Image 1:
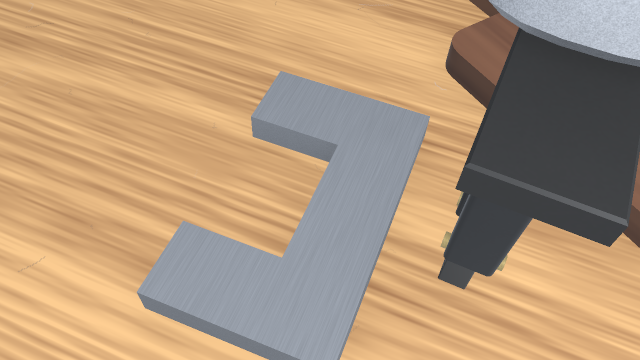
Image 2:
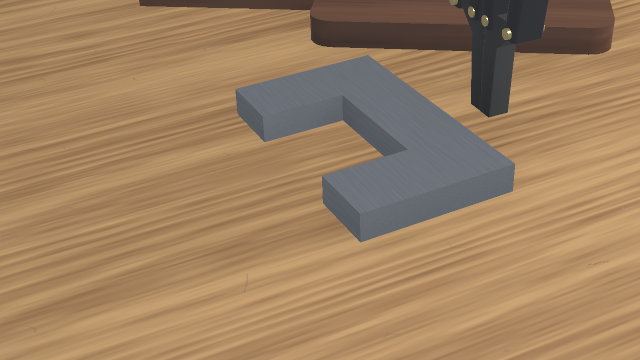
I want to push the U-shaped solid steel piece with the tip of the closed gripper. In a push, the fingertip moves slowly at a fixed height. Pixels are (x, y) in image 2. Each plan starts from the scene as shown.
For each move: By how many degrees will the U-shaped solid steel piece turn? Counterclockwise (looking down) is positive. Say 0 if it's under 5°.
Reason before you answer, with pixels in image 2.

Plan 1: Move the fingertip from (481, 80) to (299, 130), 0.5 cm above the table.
Center of mass: (376, 133)
Looking along the push, its line passes 2.1 cm right of the center of mass.
Pushing on the right turns it counterclockwise.
Answer: 40

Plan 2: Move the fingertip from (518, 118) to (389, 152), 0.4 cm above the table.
Center of mass: (376, 133)
Looking along the push, its line passes 1.3 cm left of the center of mass.
Pushing on the left turns it clockwise.
Answer: -17

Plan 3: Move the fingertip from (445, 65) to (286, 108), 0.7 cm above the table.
Center of mass: (376, 133)
Looking along the push, its line passes 3.7 cm right of the center of mass.
Pushing on the right turns it counterclockwise.
Answer: 39

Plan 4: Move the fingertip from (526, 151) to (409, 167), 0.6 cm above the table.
Center of mass: (376, 133)
Looking along the push, its line passes 2.9 cm left of the center of mass.
Pushing on the left turns it clockwise.
Answer: -24

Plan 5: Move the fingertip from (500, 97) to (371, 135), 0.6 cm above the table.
Center of mass: (376, 133)
Looking along the push, its line passes 0.1 cm left of the center of mass.
That leaves almost no lever to turn it.
Answer: 0

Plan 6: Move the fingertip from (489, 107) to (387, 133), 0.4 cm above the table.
Center of mass: (376, 133)
Looking along the push, its line passes 0.1 cm right of the center of mass.
That leaves almost no lever to turn it.
Answer: 0
